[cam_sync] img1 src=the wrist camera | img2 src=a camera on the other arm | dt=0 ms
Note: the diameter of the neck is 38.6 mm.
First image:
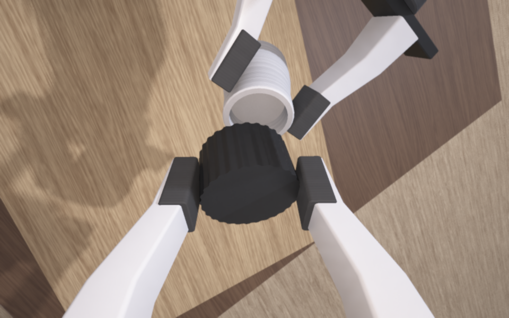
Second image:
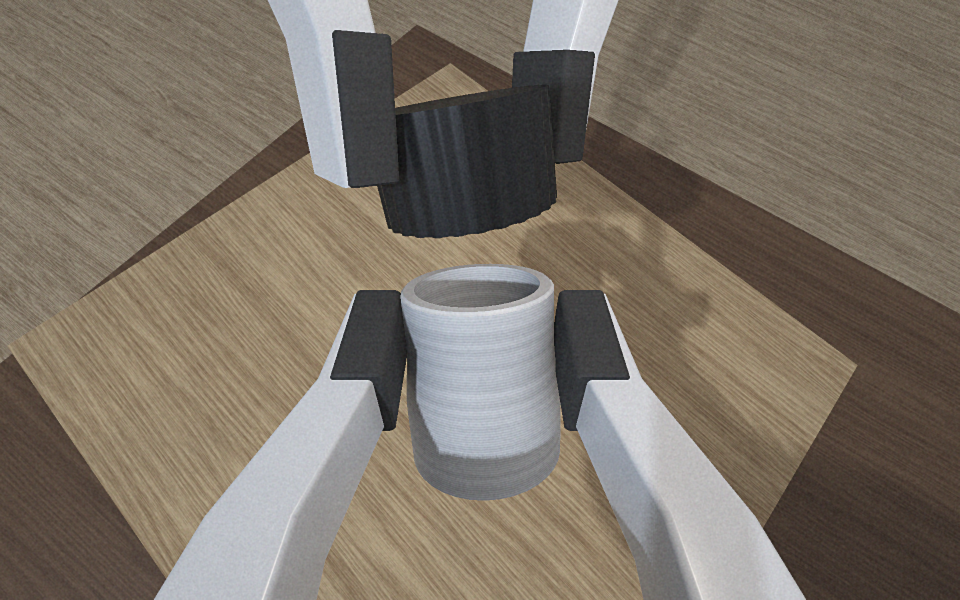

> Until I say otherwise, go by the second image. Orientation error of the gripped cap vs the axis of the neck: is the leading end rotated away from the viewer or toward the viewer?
away
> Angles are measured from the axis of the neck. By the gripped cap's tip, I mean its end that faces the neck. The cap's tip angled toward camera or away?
away
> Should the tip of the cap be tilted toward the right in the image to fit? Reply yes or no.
no
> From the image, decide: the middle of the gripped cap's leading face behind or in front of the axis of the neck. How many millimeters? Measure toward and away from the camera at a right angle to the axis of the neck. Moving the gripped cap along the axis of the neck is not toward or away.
behind, 14.4 mm
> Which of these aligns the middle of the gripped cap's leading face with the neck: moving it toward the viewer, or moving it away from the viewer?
toward
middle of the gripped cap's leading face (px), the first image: (243, 156)
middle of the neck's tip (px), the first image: (258, 118)
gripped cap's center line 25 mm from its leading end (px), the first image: (250, 196)
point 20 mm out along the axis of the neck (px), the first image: (259, 145)
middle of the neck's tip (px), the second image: (476, 284)
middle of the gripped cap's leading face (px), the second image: (471, 207)
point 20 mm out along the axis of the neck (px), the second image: (472, 204)
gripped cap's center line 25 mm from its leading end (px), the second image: (454, 107)
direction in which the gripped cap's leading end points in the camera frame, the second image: [0.15, 0.88, 0.45]
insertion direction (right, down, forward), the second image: [0.05, 0.93, 0.35]
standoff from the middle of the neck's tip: 17.0 mm
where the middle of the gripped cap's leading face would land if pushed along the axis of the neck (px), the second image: (474, 268)
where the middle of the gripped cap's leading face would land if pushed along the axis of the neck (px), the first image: (243, 135)
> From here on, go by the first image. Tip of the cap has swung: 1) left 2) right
1
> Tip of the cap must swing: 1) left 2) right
2
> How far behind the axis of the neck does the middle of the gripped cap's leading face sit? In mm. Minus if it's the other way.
11.7
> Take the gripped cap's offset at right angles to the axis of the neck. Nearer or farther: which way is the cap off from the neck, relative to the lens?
Farther
